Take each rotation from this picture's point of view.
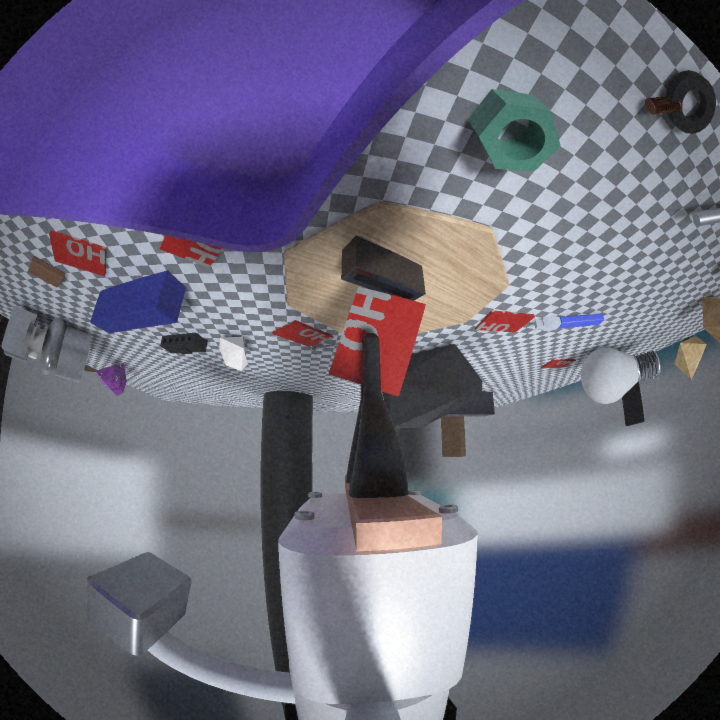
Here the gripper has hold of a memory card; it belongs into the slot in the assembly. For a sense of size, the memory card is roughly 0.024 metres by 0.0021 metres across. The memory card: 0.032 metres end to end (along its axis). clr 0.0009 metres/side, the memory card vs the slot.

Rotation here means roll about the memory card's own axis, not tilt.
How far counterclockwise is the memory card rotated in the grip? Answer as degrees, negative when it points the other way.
10
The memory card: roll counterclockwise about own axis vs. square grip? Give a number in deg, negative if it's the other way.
10
